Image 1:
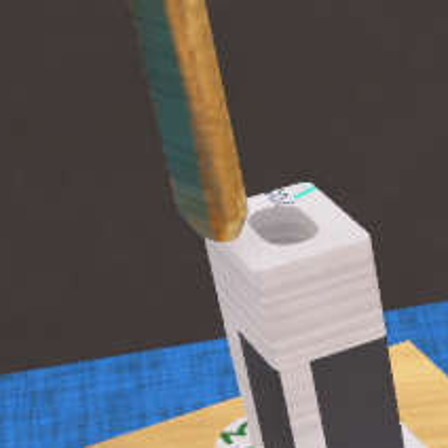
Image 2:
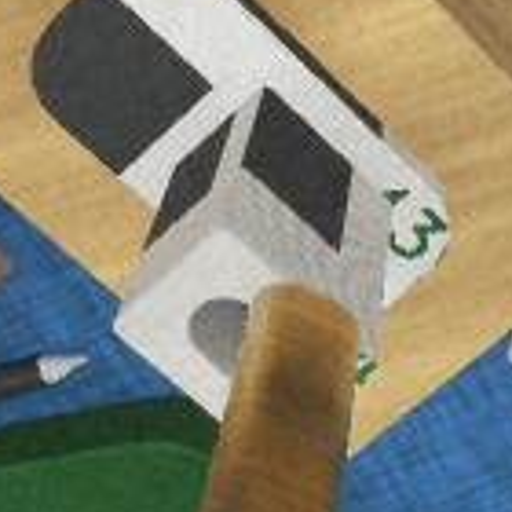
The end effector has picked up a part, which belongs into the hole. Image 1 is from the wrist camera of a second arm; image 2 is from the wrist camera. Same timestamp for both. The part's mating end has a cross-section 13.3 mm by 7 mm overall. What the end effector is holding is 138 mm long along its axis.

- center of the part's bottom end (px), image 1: (218, 233)
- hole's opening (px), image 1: (283, 224)
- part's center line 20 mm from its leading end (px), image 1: (190, 109)
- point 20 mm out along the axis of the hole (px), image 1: (258, 102)
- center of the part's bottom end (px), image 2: (309, 304)
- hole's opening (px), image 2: (245, 348)
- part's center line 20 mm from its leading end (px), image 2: (292, 396)
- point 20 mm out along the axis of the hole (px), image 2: (223, 442)
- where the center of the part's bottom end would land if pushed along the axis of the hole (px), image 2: (310, 298)
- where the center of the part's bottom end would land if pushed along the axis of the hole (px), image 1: (220, 241)

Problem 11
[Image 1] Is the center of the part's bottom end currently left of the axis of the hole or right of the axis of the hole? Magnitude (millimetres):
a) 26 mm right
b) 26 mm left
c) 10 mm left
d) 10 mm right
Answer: c

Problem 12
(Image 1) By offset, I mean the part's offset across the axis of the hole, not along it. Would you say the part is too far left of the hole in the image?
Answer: Yes

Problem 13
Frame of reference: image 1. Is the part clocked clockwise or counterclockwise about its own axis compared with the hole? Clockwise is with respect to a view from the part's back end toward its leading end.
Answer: counterclockwise

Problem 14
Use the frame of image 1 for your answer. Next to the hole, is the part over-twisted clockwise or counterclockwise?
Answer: counterclockwise

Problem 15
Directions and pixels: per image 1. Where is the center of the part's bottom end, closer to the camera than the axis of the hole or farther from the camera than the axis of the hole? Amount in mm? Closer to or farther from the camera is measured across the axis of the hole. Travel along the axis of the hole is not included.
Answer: 2 mm closer

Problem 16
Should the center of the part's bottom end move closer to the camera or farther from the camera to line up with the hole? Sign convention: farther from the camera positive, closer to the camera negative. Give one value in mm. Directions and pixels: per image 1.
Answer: 2

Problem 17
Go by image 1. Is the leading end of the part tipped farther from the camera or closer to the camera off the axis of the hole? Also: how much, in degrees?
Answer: 0.0 degrees

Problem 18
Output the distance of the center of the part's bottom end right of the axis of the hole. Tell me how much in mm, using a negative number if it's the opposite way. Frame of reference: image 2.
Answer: 6

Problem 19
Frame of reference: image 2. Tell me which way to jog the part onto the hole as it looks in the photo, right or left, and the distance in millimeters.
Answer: Left, 6 millimeters
